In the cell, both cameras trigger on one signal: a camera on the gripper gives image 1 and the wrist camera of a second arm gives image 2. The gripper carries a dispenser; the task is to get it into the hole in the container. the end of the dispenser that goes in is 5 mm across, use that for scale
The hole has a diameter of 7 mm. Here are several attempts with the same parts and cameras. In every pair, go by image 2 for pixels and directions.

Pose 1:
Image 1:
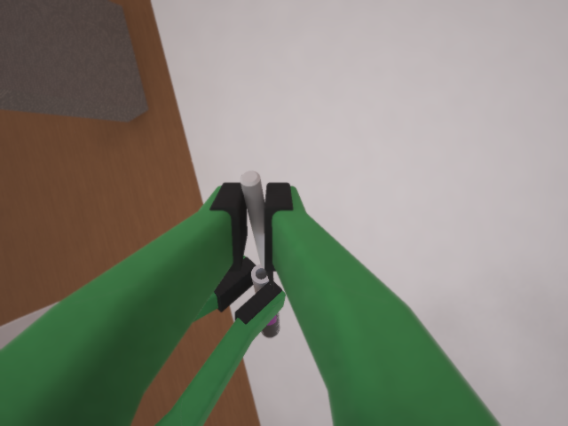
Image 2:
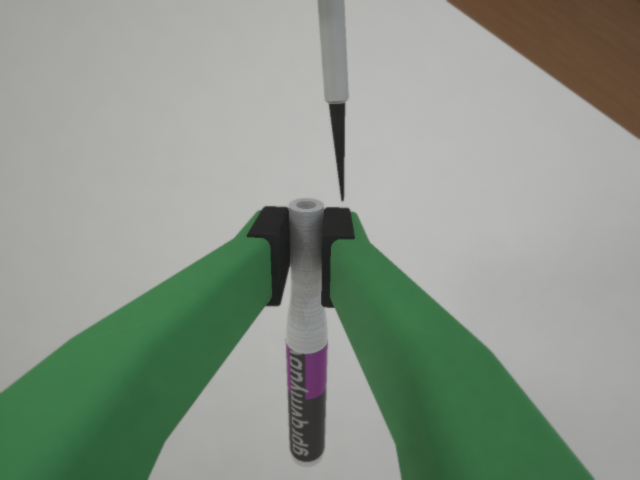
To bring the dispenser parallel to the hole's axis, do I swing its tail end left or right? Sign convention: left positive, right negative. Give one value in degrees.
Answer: -5.4
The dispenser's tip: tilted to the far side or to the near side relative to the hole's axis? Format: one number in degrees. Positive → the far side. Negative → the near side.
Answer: -1.1
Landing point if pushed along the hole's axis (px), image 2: (342, 208)

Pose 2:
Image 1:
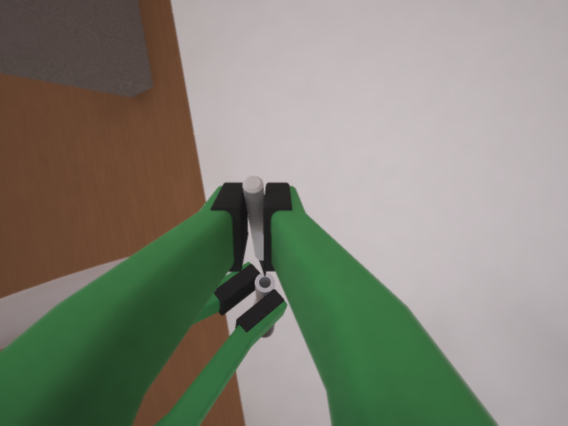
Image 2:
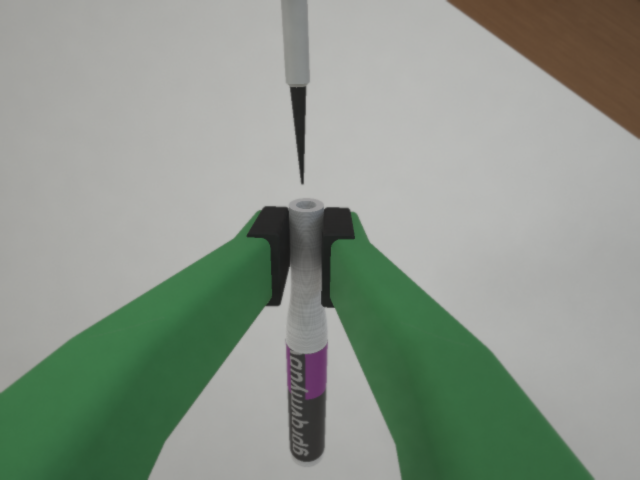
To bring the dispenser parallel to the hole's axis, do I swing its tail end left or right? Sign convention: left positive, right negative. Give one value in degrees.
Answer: -1.9
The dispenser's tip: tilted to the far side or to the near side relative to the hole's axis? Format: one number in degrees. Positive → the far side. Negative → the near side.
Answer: 1.8
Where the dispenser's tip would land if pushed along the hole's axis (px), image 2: (302, 203)

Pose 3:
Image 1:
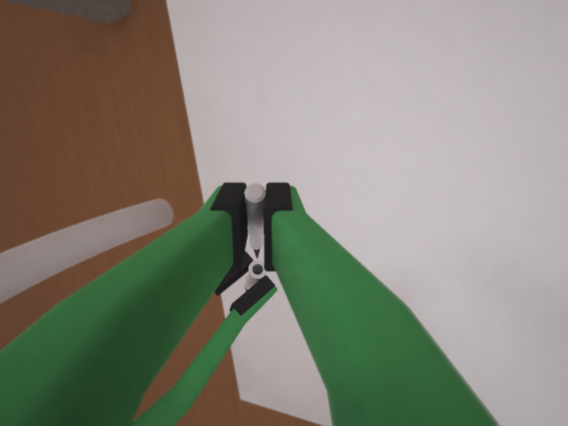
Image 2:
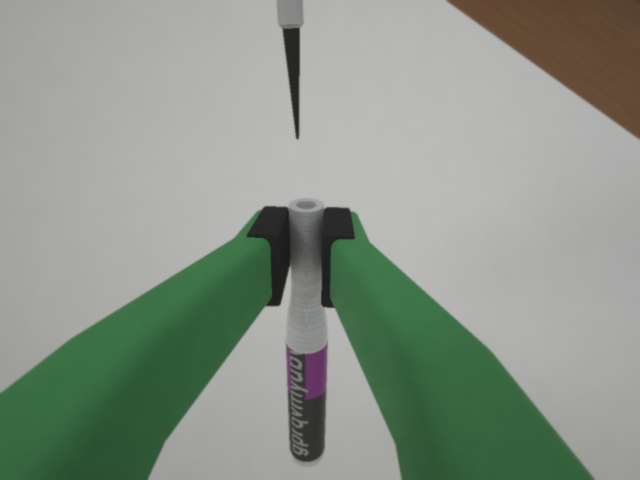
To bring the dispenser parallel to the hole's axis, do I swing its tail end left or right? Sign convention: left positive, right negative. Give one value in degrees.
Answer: -2.5
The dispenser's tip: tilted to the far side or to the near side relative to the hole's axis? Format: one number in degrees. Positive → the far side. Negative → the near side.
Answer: 0.0
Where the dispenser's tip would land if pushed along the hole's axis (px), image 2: (298, 203)

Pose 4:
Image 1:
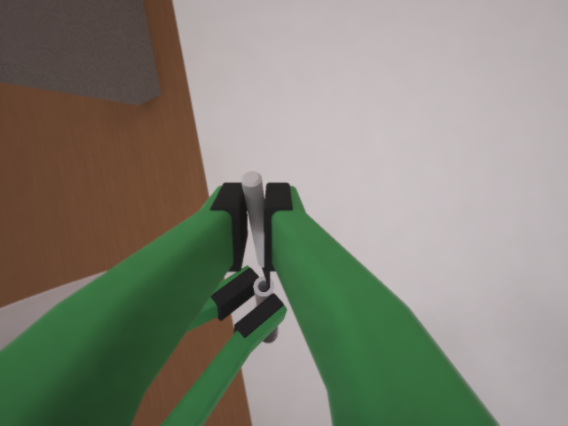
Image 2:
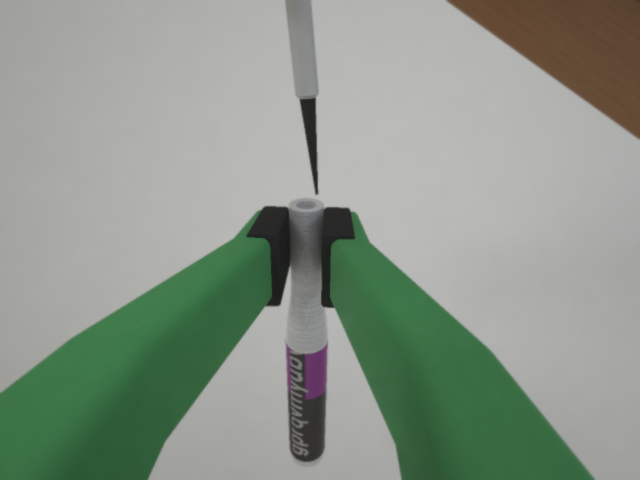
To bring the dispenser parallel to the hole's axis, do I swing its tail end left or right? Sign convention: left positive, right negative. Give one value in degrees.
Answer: -5.7
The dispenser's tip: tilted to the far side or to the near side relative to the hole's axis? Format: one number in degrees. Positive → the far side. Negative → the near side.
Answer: -1.6
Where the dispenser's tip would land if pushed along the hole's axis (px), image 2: (316, 203)

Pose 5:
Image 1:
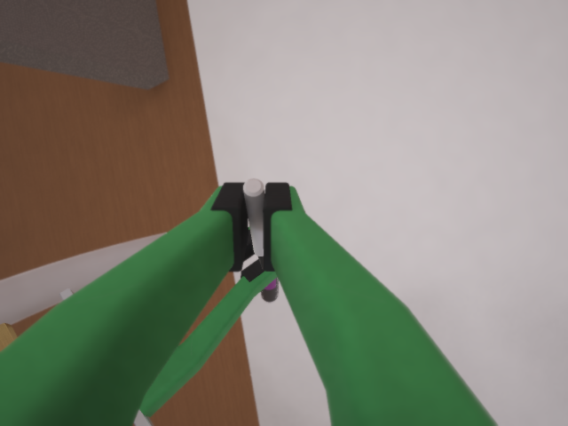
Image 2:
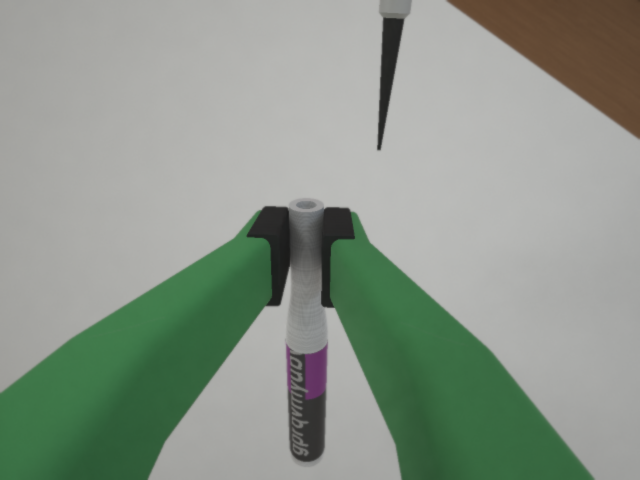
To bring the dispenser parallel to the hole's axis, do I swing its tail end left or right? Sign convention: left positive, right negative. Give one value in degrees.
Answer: 1.5
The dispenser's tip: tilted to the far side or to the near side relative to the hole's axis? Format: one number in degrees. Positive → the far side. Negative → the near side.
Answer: 1.3
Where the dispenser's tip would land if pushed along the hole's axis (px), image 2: (372, 231)
